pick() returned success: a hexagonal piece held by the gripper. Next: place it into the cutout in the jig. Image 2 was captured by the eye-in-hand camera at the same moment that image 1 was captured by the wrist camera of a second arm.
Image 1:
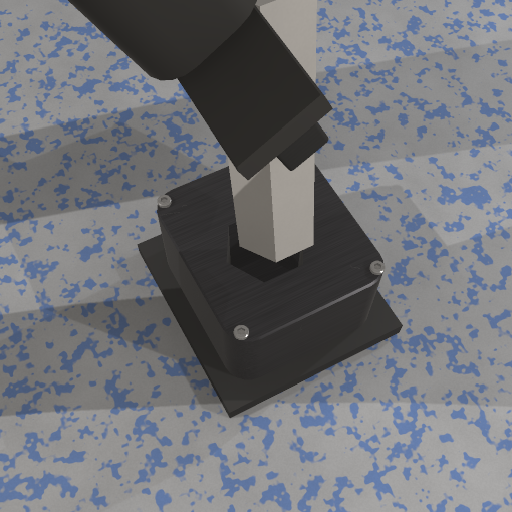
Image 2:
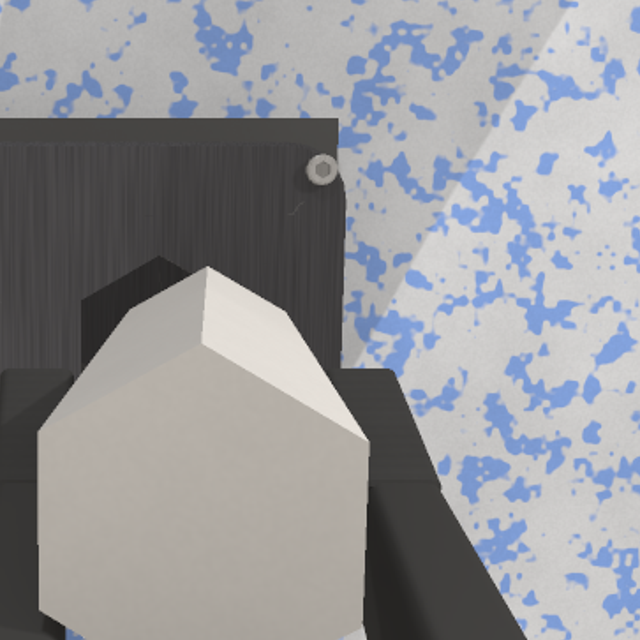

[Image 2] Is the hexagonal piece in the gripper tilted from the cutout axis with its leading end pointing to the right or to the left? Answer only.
right
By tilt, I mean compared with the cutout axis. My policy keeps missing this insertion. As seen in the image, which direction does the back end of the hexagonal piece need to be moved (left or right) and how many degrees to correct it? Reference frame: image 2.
Right, 8 degrees
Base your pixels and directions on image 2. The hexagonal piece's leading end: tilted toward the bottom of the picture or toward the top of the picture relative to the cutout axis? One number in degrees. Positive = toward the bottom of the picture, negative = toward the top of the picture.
-1
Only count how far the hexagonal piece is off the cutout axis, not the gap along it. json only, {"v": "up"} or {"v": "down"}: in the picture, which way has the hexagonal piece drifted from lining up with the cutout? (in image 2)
{"v": "up"}
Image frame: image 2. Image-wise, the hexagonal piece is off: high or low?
High
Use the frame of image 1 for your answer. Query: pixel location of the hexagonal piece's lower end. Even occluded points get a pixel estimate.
(276, 229)
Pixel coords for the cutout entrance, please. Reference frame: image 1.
(265, 244)
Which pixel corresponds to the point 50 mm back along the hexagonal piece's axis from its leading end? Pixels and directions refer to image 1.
(270, 124)
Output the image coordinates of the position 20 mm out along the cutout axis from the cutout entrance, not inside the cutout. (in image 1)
(266, 216)
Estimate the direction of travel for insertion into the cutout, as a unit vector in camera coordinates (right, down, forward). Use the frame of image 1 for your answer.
[-0.01, 0.41, 0.91]
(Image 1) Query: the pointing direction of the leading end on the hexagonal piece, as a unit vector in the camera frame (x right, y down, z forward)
[0.06, 0.51, 0.86]
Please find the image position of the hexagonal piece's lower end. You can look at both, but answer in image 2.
(206, 354)
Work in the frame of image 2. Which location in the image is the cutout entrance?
(159, 344)
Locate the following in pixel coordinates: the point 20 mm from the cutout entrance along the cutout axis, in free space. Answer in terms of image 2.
(168, 359)
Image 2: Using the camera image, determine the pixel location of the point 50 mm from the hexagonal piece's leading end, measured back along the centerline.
(203, 410)
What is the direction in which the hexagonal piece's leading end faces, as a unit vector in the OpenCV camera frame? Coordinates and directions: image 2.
[0.14, -0.13, 0.98]
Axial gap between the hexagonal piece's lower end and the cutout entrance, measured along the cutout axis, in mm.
19.4 mm
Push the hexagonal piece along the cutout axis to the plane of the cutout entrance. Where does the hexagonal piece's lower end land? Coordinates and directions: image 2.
(193, 341)
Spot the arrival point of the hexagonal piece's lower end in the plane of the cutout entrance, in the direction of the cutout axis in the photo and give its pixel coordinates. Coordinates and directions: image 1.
(275, 256)
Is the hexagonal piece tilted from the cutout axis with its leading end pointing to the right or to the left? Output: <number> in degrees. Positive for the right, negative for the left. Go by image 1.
+5
